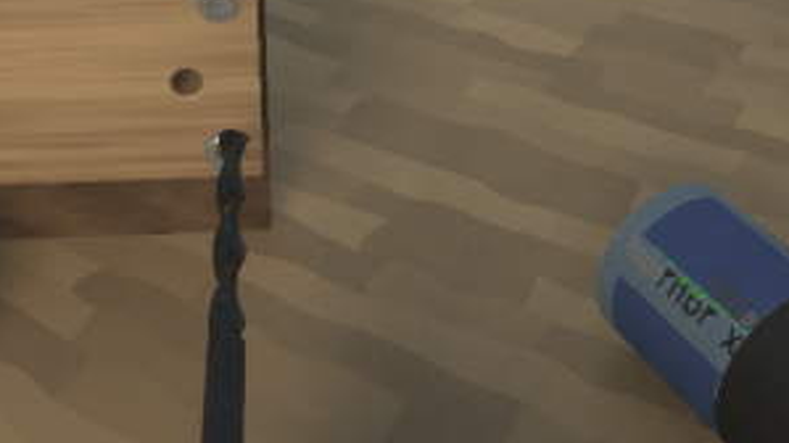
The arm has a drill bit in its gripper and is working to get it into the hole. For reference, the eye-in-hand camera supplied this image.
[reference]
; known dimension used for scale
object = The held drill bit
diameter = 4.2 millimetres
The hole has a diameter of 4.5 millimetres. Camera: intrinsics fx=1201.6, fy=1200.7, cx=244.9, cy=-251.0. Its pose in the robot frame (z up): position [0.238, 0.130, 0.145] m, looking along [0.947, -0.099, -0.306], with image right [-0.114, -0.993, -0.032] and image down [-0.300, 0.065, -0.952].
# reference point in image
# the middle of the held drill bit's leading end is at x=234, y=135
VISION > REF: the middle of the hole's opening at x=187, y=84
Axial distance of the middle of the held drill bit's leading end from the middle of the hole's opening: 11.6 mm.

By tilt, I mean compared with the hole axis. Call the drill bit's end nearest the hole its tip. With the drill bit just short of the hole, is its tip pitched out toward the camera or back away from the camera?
Out toward the camera

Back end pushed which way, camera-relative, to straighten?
Toward the camera.
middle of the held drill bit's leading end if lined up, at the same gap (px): x=184, y=133

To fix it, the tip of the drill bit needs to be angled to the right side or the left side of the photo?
It needs to be angled to the left side.

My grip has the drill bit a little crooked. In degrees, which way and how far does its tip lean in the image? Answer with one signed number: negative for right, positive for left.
-2°
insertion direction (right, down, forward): [-0.01, -0.31, 0.95]
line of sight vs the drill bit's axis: 37 degrees

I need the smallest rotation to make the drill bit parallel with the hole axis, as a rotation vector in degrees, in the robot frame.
[0, 1, 2]

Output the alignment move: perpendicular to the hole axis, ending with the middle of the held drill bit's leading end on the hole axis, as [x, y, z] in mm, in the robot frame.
[0.7, 6.8, 0.7]
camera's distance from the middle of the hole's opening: 18.1 cm
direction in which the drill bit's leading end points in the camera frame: [0.02, -0.33, 0.94]
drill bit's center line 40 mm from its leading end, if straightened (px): x=236, y=370

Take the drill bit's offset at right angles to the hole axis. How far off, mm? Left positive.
-7 mm

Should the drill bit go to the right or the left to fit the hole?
It should go to the left.

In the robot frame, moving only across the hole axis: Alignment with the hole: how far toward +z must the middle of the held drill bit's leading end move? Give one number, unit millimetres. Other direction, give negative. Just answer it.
1

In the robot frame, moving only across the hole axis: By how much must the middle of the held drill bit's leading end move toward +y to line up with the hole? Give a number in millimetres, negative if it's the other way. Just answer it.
7
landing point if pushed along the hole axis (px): x=234, y=86
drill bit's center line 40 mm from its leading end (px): x=224, y=379
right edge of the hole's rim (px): x=202, y=84
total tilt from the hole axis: 2 degrees
